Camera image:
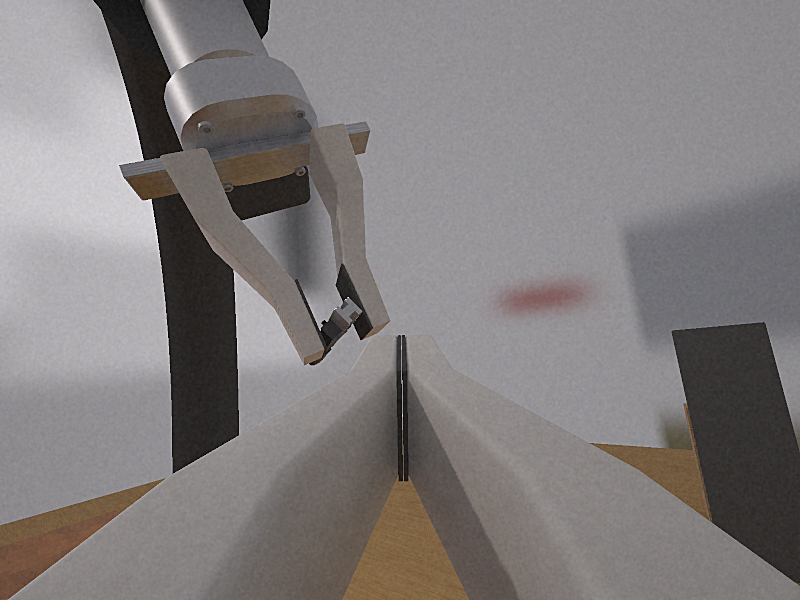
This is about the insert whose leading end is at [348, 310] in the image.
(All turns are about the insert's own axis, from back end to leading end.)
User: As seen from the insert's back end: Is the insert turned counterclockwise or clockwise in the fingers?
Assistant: Clockwise
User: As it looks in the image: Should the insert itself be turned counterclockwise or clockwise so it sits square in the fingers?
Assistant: Clockwise
